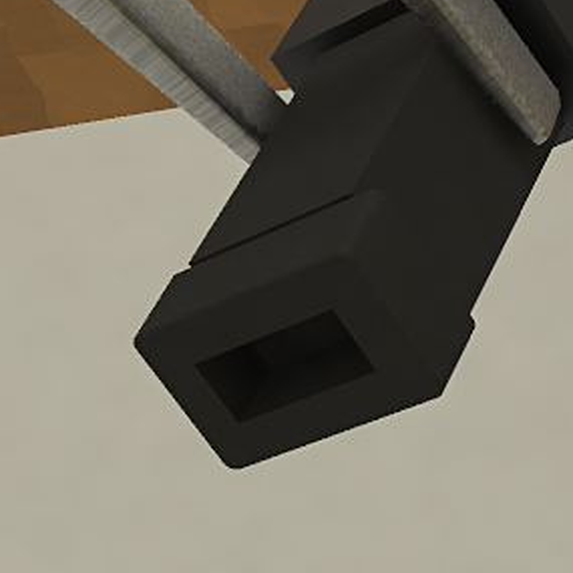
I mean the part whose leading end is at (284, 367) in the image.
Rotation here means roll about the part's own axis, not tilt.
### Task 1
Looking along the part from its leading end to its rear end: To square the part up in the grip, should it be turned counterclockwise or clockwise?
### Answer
Counterclockwise
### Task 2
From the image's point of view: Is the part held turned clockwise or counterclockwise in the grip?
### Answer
Clockwise
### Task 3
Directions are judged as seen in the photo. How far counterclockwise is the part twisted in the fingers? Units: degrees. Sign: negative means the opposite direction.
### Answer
-8
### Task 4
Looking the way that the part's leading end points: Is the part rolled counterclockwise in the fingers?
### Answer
Yes
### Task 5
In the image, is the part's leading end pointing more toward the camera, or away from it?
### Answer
Toward
